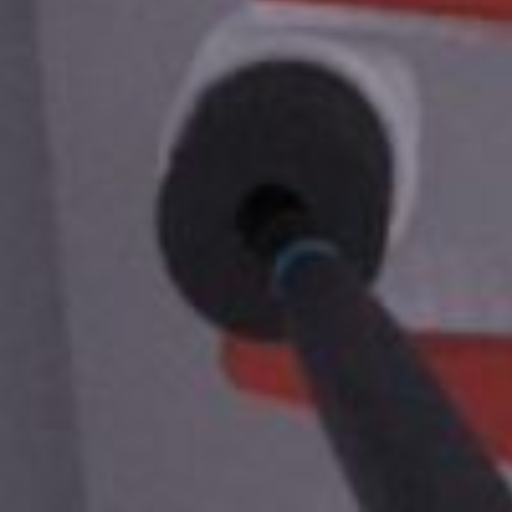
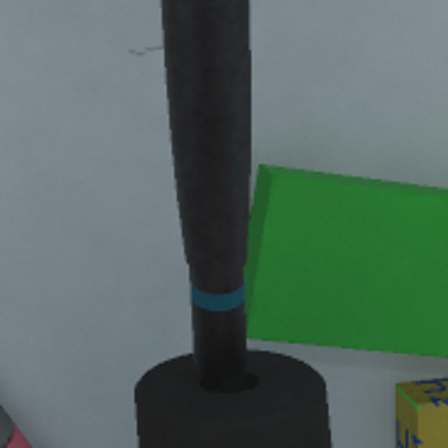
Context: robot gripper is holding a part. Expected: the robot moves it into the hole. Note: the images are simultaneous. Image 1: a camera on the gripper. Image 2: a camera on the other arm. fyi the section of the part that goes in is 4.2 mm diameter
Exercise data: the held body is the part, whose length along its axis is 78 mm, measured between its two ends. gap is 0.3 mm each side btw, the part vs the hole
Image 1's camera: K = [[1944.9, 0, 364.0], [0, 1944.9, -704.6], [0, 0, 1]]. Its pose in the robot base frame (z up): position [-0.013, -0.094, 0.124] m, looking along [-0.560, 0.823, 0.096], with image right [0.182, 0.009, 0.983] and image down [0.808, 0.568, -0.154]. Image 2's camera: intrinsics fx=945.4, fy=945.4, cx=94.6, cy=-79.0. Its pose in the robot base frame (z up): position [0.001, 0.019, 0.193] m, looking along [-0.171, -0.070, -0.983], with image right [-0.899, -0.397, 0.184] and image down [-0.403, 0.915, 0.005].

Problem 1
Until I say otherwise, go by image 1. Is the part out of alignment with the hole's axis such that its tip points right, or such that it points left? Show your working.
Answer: Tip at (288, 243)
30 mm back along its center line: (410, 457)
If it were straight, that would be at (235, 469)
The difference has a component of 169.1 px right
At about 20.93 px/mm, that's 169.1 / 20.93 = 8.1 mm
Its tail end leans asin(8.1 / 30) = 16° that way, so its tip points left
=> Left
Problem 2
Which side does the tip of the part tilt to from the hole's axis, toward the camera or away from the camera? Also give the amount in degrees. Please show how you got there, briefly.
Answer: Tip at (288, 243)
30 mm back along its center line: (410, 457)
If it were straight, that would be at (235, 469)
The difference has a component of 50.1 px toward the camera
At about 21.96 px/mm, that's 50.1 / 21.96 = 2.3 mm
Its tail end leans asin(2.3 / 30) = 4° that way, so its tip points away from the camera
=> Away, 4°
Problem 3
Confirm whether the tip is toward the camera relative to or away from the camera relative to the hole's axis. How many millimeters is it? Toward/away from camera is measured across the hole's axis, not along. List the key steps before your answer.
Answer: Image 1: tip at (288, 243), hole at (272, 222)
Image 2: tip at (220, 363), hole at (228, 380)
Let g be the gap along the axis, d the offset away from image 1's camera, and s the offset to the right in image 1
s ≈ 1.3 mm
In image 1 it looks 0.9 mm out along the axis: 0.33 g + 0.94 d - 0.01 s = 0.9
In image 2 it looks 1.3 mm out along the axis: 0.94 g + 0.05 d - 0.34 s = 1.3
Solving: g = 1.8 mm, d = 0.3 mm
=> Away, 0.3 mm
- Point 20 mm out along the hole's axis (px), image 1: (237, 352)
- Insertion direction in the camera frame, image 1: [0.05, 0.12, 0.99]
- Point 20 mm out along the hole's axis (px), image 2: (206, 125)
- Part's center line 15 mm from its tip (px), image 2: (212, 184)
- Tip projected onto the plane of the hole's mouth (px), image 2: (222, 387)
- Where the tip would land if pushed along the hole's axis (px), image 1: (290, 232)
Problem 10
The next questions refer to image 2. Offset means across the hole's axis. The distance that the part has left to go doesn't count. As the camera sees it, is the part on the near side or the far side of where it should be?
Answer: the near side
